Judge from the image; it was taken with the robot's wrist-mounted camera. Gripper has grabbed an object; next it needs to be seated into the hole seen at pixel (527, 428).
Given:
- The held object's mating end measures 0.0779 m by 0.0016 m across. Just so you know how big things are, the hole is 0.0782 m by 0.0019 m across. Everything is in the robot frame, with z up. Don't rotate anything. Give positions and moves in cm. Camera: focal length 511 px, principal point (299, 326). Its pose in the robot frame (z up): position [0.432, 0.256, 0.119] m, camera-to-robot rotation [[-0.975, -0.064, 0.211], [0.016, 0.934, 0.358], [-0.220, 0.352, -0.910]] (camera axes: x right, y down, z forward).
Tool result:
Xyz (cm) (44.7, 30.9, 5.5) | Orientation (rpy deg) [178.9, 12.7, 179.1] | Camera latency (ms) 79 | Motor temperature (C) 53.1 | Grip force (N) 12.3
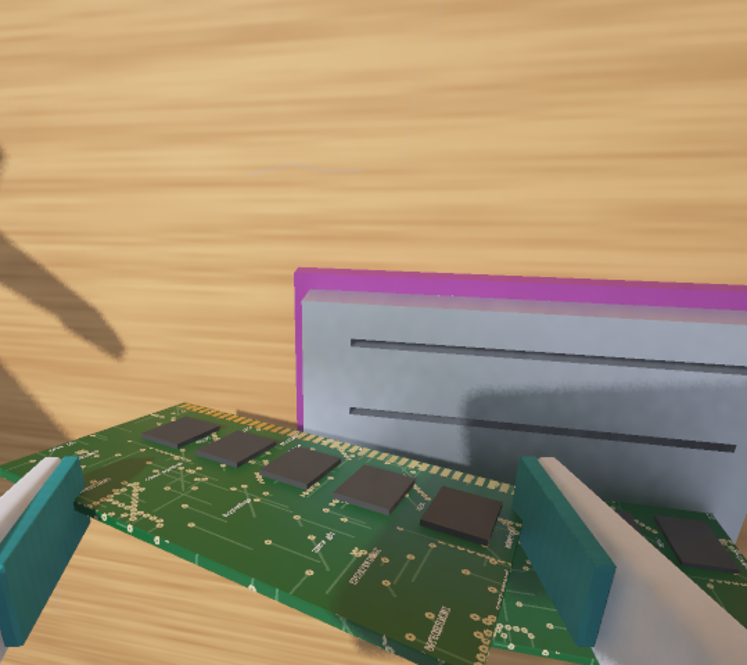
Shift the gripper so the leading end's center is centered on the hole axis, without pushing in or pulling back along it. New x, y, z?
(40.5, 31.0, 5.5)
